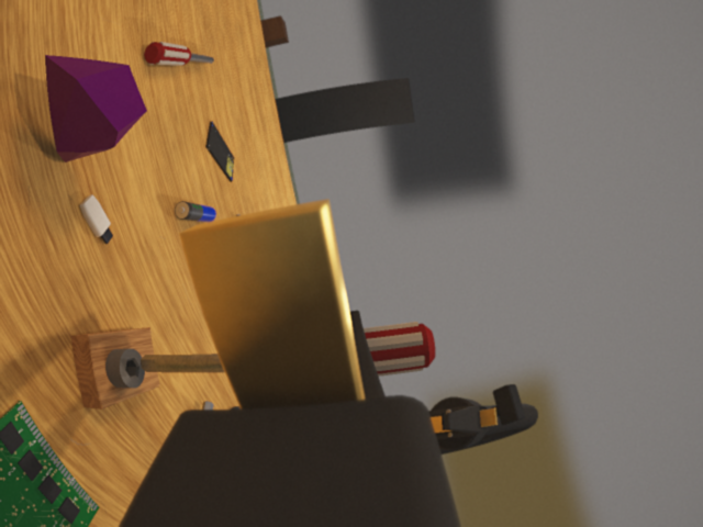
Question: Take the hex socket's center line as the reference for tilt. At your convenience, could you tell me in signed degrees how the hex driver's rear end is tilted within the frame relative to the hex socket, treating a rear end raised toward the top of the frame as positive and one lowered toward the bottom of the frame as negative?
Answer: -2°
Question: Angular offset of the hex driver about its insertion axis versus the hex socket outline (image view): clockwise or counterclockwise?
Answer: counterclockwise
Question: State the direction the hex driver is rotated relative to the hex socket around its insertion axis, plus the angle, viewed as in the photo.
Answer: counterclockwise, 23°
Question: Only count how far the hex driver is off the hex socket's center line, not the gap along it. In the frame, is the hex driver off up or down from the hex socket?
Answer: up
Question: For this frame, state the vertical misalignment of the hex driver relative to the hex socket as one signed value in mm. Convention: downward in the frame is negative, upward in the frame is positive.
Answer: +2.3 mm
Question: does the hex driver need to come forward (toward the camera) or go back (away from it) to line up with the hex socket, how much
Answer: forward, 4.6 mm
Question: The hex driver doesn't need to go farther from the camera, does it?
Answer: No, it doesn't.
